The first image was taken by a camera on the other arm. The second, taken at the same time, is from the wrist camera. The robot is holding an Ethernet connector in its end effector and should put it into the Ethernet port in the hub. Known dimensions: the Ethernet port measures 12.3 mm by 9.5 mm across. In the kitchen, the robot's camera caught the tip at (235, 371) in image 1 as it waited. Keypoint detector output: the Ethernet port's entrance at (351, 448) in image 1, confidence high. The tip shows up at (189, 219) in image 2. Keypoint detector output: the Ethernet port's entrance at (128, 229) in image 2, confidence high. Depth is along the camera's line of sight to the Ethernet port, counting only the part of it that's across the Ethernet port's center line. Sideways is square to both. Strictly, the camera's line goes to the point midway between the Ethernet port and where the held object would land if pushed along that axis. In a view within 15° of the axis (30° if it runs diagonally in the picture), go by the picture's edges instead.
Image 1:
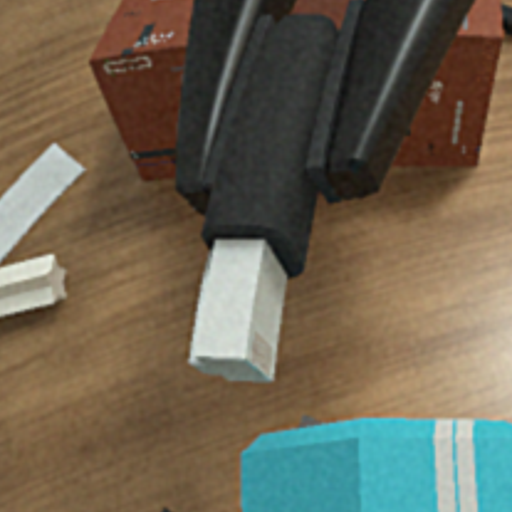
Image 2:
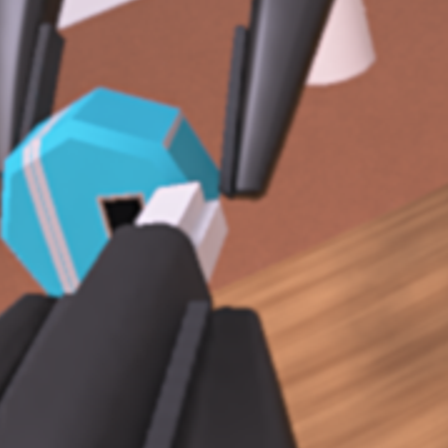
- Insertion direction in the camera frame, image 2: [-0.08, -0.38, 0.92]
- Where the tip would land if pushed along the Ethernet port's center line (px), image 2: (198, 191)
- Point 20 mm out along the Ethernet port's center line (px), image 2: (98, 299)

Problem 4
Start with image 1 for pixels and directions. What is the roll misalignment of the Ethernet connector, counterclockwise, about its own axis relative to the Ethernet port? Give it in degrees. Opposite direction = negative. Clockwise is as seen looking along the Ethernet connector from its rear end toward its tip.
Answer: 6

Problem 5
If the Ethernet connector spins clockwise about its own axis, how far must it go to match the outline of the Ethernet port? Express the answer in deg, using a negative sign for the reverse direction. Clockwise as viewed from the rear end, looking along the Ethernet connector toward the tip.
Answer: 6

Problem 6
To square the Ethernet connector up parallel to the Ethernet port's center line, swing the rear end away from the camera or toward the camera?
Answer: Away

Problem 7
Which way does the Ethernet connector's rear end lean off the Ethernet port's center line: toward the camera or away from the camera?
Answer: Toward
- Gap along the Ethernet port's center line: 9.2 mm
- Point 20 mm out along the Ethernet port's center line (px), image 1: (352, 296)

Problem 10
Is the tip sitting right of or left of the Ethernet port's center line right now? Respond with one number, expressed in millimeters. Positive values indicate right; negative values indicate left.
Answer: -14.9

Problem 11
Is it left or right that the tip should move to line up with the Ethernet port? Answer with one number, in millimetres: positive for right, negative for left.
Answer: 14.9
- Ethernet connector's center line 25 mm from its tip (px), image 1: (268, 189)

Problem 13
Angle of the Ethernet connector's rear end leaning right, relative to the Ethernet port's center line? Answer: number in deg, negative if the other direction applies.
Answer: 4

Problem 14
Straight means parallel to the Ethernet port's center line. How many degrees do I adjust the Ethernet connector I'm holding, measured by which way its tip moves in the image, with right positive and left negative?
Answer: 4°
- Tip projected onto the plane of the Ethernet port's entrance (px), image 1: (233, 446)
